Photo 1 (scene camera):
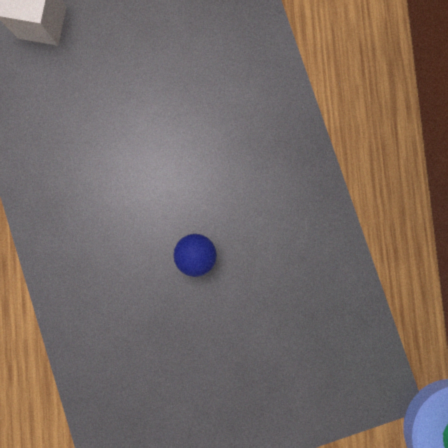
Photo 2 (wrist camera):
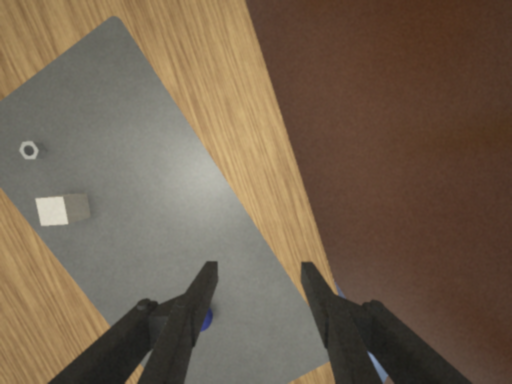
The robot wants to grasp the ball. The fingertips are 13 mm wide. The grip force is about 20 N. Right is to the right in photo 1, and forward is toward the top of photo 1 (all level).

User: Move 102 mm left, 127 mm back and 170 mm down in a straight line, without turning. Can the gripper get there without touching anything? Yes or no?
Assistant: Yes
